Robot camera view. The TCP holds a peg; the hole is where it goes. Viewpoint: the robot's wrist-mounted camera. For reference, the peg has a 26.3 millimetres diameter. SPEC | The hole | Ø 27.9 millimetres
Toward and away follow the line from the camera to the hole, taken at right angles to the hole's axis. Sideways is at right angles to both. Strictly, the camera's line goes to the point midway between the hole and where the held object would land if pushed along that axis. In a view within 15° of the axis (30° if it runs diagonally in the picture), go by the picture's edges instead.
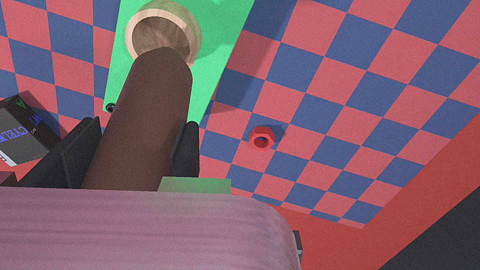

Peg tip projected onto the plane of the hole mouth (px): (170, 53)
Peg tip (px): (166, 59)
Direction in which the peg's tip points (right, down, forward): [-0.03, -0.67, 0.75]
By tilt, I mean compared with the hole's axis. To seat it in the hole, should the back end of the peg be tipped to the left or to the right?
left
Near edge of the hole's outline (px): (174, 22)
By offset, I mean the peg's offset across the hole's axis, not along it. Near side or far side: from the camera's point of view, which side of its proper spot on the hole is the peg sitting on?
Far side
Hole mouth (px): (160, 45)
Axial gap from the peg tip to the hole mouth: 6 mm
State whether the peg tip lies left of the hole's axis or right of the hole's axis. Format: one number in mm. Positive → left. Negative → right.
-6
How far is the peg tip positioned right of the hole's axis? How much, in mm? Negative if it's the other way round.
6
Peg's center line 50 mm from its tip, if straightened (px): (127, 127)
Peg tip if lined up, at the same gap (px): (157, 51)
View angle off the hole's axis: 32°
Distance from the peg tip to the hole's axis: 6 mm
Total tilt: 8°
